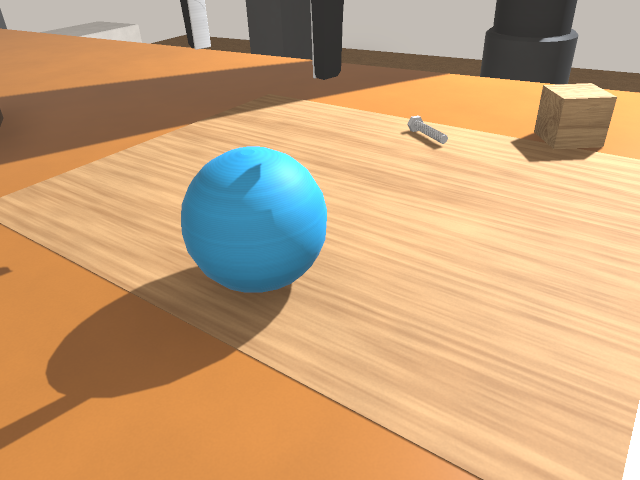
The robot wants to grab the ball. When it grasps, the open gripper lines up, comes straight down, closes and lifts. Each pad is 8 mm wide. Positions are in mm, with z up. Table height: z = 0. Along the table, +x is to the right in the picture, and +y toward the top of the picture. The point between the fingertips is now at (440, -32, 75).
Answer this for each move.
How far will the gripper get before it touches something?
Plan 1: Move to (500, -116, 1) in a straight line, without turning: About 61 mm
